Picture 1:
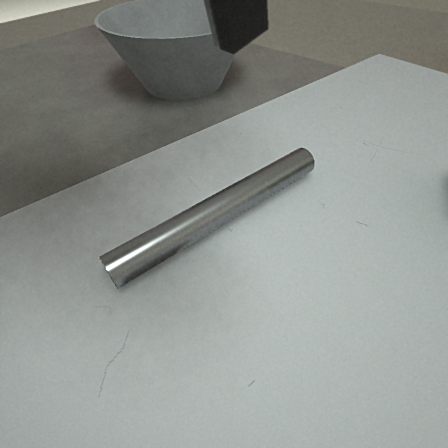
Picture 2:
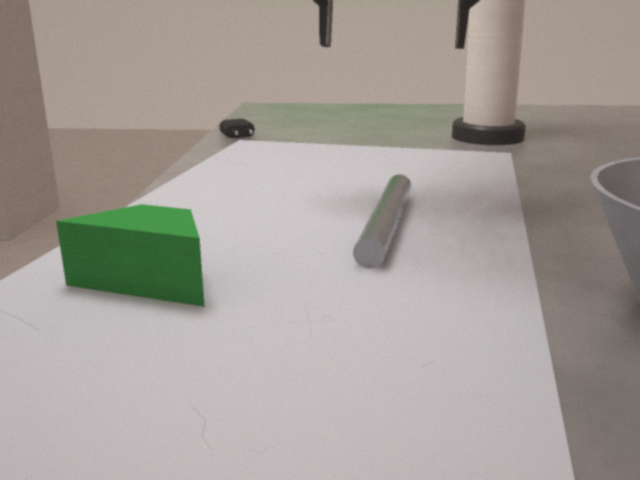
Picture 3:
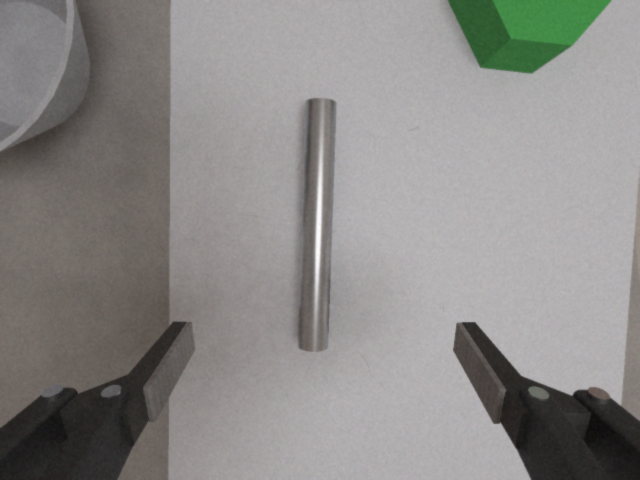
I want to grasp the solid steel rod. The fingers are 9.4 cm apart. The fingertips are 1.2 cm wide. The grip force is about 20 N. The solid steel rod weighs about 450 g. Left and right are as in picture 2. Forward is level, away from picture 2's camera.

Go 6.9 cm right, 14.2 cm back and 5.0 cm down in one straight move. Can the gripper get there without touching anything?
Yes
